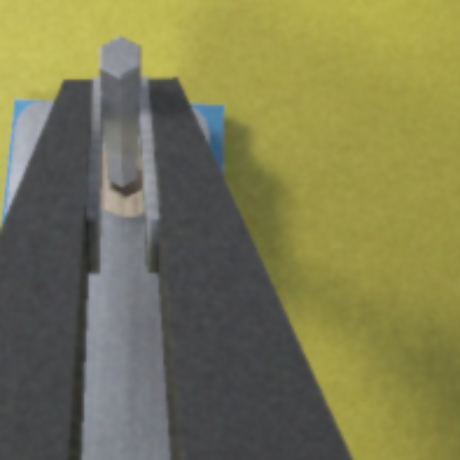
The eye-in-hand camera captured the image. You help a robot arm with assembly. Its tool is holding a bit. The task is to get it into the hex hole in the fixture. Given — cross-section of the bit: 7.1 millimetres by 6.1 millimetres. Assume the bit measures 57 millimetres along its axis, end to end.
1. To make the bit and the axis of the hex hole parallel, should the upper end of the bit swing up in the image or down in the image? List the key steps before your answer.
Tip at [122, 172]
50 mm back along its center line: [120, 75]
If it were straight, that would be at [94, 98]
The difference has a component of 23.0 px up in the image
At about 6.18 px/mm, that's 23.0 / 6.18 = 3.7 mm
Its upper end leans asin(3.7 / 50) = 4° that way, so its tip points down in the image
Answer: Down
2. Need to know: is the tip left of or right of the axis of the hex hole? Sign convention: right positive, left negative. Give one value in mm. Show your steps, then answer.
Tip at [122, 172], hex hole at [127, 179]
Gap along the axis ≈ 6.5 mm
Pushed straight in, it lands at [124, 178]
Its miss has a component of 3.0 px left
Scale that way ≈ 4.39 px/mm
Offset = 3.0 / 4.39 = 0.7 mm
Answer: -0.7
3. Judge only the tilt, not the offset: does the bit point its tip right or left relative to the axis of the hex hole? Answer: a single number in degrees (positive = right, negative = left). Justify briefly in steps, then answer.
Tip at [122, 172]
50 mm back along its center line: [120, 75]
If it were straight, that would be at [94, 98]
The difference has a component of 25.4 px right
At about 6.53 px/mm, that's 25.4 / 6.53 = 3.9 mm
Its upper end leans asin(3.9 / 50) = 4° that way, so its tip points left
Answer: -4
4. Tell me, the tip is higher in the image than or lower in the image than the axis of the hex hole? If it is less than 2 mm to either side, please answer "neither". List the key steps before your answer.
Tip at [122, 172], hex hole at [127, 179]
Gap along the axis ≈ 6.5 mm
Pushed straight in, it lands at [124, 178]
Its miss has a component of 1.2 px up in the image
Scale that way ≈ 4.33 px/mm
Offset = 1.2 / 4.33 = 0.3 mm
Answer: neither
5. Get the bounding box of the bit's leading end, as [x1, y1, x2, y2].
[109, 159, 134, 184]
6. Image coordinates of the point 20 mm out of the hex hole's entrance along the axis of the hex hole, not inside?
[119, 158]
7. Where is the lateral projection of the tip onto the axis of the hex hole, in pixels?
[125, 173]
